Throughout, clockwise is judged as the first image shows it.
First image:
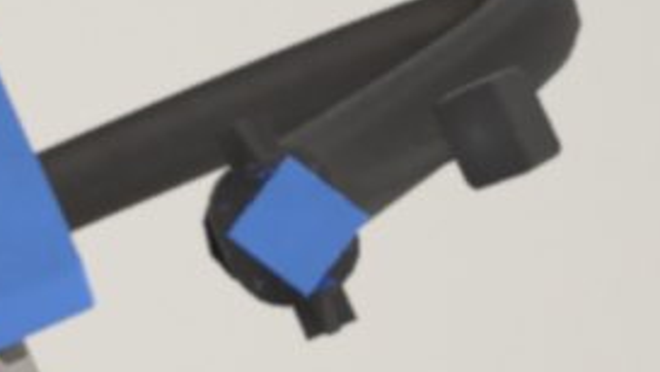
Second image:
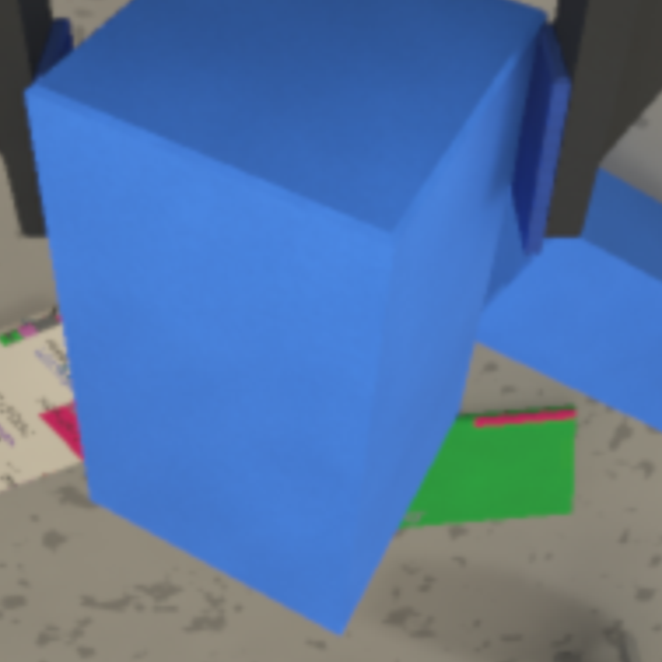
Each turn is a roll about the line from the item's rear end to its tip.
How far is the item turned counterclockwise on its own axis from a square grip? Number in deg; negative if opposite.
29
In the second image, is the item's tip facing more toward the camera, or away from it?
Away
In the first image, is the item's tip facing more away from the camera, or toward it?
Toward
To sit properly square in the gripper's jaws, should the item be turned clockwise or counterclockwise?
Clockwise
